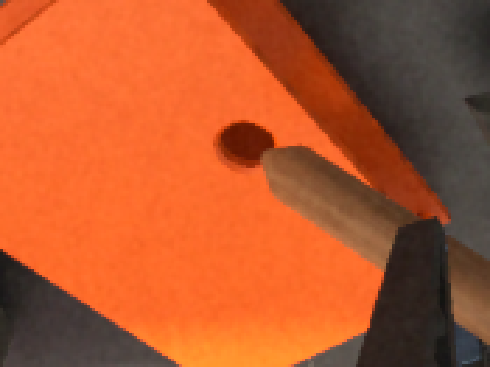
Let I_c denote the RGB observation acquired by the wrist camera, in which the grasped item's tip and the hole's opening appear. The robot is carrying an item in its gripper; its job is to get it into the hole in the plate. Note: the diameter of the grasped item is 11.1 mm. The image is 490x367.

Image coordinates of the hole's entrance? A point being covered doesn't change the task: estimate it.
[247, 148]
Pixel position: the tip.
[268, 157]
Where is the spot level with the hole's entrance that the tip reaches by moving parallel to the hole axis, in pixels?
[271, 121]
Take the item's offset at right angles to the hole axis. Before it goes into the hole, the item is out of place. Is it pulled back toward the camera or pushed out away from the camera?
Pulled back
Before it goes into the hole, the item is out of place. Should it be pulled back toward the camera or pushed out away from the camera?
Pushed out
